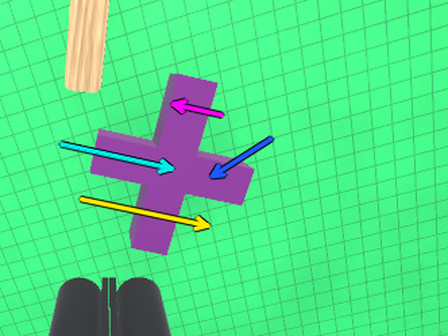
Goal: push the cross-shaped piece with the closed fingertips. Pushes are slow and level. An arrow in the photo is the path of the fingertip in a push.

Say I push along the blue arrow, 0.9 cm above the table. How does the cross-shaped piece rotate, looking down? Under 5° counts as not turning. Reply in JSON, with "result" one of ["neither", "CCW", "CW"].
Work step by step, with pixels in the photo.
The push goes from (271, 138) to (212, 176).
In the photo, it goes mostly left.
The center of mass is at (168, 165).
The push's line passes below the center of mass.
Pushing left, below the center of mass, turns it clockwise.
Answer: {"result": "CW"}
